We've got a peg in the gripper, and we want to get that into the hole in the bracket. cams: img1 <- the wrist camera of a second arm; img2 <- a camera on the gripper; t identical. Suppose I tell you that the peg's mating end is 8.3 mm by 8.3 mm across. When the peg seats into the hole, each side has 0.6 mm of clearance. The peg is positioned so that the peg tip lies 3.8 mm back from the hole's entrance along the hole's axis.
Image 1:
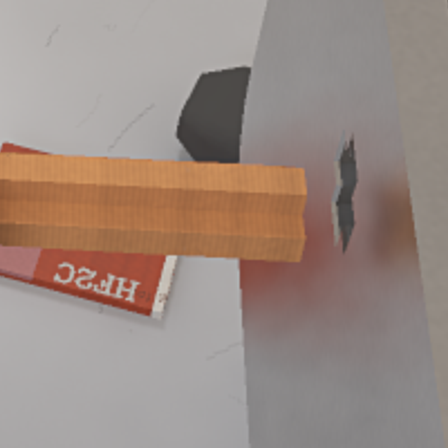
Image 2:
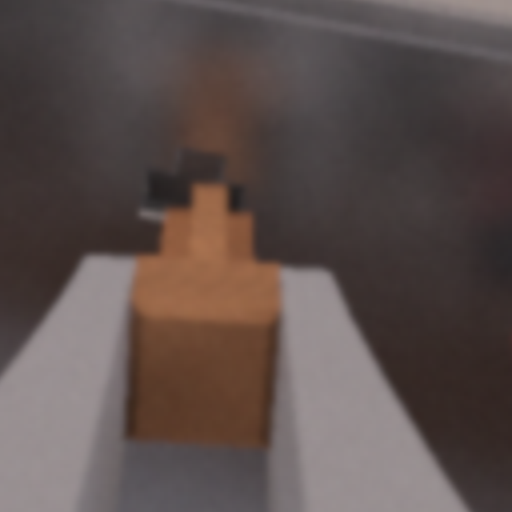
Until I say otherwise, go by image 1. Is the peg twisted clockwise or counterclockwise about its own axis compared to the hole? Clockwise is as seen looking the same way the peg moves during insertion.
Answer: counterclockwise
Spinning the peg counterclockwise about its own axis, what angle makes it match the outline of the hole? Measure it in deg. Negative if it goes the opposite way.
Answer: -7
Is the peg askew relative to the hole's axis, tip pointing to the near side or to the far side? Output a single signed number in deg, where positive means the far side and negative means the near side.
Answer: 0
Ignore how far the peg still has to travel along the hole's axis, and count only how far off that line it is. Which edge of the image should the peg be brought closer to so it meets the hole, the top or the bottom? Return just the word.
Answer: top
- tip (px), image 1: (298, 213)
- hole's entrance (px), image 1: (343, 191)
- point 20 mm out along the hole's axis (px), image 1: (110, 177)
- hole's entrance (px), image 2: (193, 200)
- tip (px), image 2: (207, 226)
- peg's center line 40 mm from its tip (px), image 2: (201, 374)
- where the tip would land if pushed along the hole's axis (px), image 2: (208, 216)
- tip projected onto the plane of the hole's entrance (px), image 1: (342, 216)
